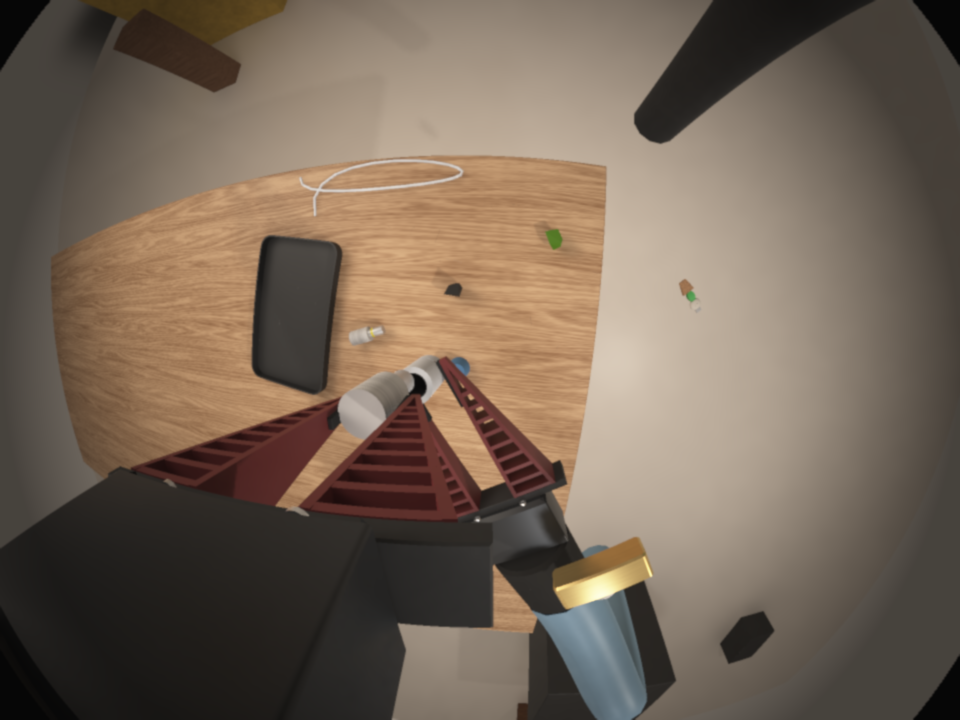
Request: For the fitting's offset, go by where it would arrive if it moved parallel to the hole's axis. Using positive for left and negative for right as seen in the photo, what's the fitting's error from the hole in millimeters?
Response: +4.1 mm
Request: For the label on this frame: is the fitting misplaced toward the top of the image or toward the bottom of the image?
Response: Top
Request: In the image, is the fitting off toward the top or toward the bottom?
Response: Top
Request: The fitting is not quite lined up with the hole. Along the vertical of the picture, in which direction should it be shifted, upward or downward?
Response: Downward
